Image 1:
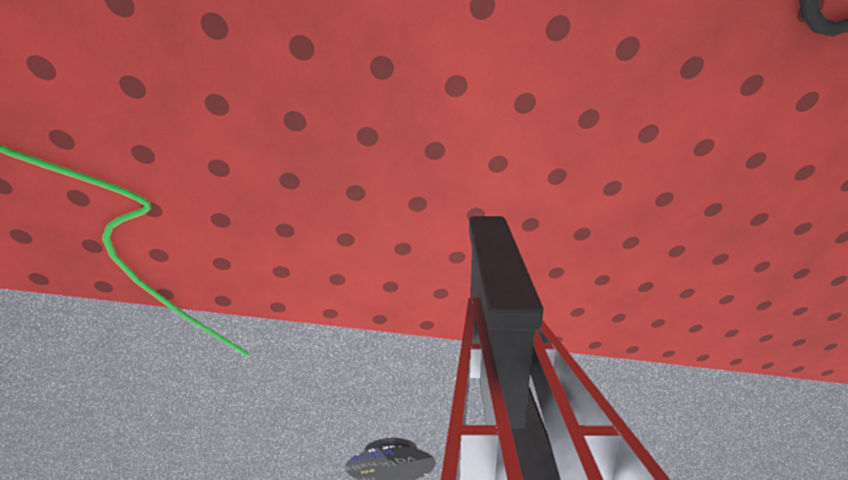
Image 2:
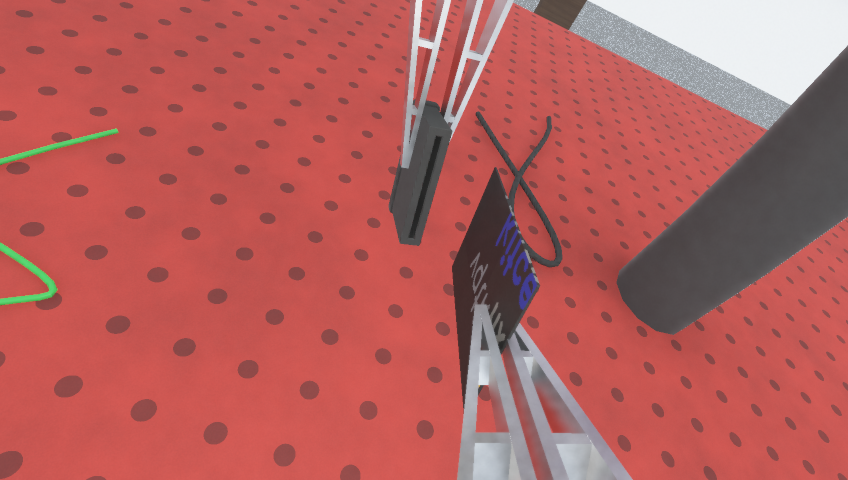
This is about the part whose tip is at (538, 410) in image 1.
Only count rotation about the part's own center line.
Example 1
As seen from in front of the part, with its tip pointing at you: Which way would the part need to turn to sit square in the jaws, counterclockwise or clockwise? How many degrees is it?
clockwise, 17.9°

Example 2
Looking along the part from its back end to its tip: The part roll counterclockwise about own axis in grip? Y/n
no
